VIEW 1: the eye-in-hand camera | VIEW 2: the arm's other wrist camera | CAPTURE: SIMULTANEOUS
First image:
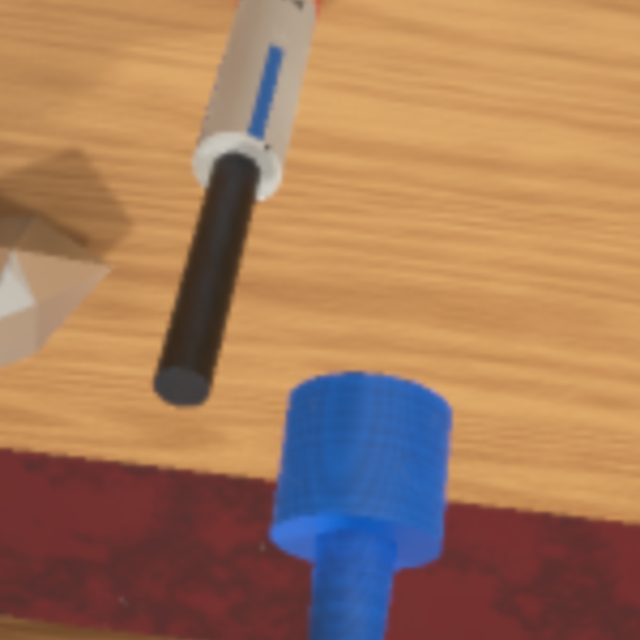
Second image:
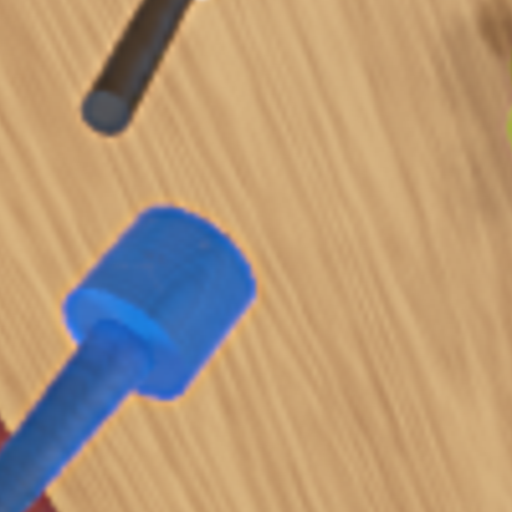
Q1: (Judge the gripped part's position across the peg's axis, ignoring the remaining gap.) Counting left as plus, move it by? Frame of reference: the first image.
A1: 18 mm
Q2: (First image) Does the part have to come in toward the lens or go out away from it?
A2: out
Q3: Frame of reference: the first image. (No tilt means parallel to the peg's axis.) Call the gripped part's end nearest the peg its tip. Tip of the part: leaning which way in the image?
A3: Left
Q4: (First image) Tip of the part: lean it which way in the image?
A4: Right
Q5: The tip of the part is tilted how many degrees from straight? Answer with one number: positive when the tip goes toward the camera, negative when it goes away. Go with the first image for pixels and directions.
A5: +20°
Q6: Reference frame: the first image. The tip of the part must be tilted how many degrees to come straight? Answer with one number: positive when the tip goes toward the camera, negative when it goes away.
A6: -20°
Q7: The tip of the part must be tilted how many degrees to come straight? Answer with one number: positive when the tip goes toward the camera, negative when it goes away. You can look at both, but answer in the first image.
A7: -20°
